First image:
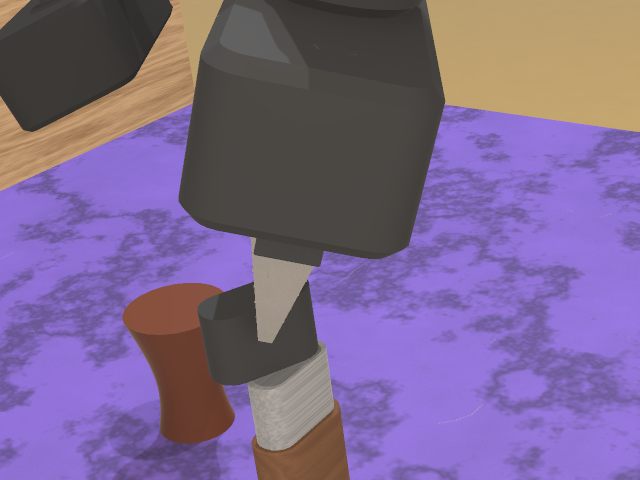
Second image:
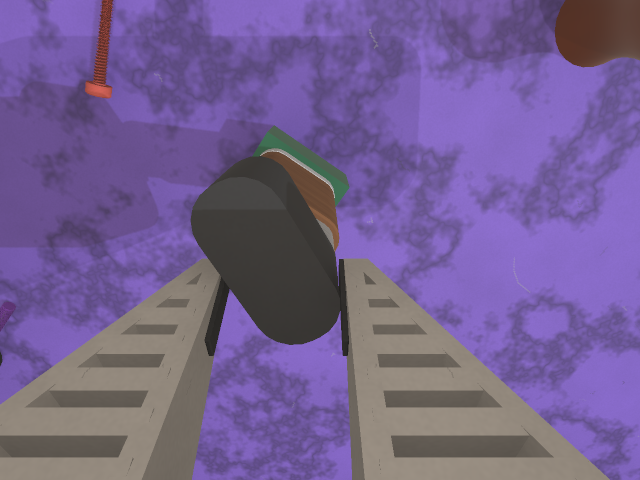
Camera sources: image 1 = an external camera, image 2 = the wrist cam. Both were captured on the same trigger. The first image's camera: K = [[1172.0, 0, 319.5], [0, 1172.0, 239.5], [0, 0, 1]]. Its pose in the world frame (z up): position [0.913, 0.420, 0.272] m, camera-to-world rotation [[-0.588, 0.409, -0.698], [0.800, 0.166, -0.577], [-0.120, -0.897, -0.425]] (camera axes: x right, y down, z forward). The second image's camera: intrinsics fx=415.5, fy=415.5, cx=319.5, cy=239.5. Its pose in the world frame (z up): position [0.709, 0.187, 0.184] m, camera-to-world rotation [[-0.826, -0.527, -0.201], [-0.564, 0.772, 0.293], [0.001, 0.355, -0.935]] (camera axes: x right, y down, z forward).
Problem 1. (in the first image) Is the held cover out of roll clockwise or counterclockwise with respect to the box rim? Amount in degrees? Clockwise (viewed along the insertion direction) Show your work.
Across its leading end, its midline runs from [213, 380] to [314, 341]
Matched to the box rim, that would run from [228, 388] to [298, 333]
So it's rolled about 26° clockwise
Final answer: 26 degrees clockwise
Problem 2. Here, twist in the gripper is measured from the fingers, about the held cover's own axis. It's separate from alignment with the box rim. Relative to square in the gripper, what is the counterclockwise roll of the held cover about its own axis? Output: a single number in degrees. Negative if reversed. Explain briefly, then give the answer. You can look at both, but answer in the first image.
Across its leading end, its midline runs from [213, 380] to [314, 341]
Square in the fingers, that would run from [208, 365] to [321, 355]
So it's rolled about 30° counterclockwise
Final answer: 30
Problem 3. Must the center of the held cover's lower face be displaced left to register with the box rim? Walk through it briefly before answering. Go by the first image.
Leading end at [264, 360], box rim at [287, 363]
Gap along the axis ≈ 1.1 mm
Pushed straight on, it lands at [265, 363]
Its miss has a component of 21.5 px left
Scale that way ≈ 3.44 px/mm
Offset = 21.5 / 3.44 = 6.2 mm
Final answer: no
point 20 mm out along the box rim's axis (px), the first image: [277, 303]
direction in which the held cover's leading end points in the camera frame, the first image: [0.13, 0.90, 0.42]
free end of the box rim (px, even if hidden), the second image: [277, 252]
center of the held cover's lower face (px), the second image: [279, 227]
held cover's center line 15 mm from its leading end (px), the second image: [272, 253]
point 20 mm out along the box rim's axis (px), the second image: [267, 294]
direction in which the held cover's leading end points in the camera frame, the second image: [0.00, -0.35, 0.94]
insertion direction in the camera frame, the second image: [0.00, -0.36, 0.93]
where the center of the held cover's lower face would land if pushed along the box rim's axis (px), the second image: [279, 226]
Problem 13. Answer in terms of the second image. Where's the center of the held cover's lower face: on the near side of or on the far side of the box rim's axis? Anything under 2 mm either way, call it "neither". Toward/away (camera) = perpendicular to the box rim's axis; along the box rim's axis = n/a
near side
